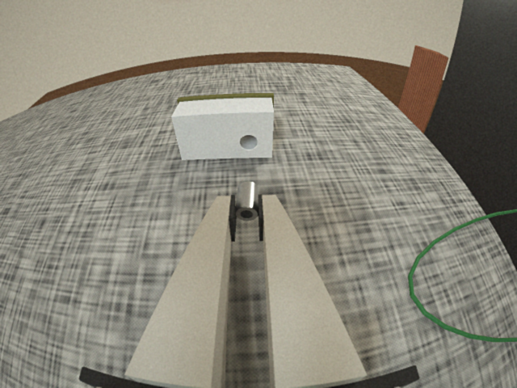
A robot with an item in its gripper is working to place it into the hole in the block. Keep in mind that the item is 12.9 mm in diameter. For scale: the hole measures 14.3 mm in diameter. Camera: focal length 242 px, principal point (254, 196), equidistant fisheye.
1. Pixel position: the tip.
(248, 189)
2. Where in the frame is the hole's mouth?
(248, 142)
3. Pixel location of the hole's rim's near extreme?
(248, 135)
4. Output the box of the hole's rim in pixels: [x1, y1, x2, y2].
[239, 135, 257, 149]
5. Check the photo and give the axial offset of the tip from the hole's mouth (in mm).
58.8 mm
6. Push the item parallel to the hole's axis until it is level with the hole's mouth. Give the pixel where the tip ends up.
(248, 136)
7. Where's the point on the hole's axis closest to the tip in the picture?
(247, 196)
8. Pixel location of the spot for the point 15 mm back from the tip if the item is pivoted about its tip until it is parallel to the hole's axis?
(247, 207)
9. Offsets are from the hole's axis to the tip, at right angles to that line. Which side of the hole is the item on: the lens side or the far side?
the lens side
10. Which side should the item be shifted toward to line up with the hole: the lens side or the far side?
the far side
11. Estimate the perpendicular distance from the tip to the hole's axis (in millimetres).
6.2 mm
